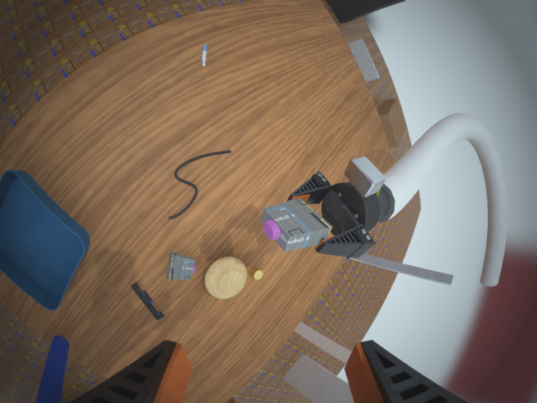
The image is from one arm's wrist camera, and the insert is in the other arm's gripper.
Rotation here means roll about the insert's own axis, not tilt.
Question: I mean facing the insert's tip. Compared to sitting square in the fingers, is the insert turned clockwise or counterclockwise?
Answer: Counterclockwise
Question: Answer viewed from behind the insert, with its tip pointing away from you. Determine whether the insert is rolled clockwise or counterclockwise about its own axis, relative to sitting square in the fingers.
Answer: Clockwise
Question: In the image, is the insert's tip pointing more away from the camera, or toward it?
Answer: Toward
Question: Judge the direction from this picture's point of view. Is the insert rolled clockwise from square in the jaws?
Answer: No
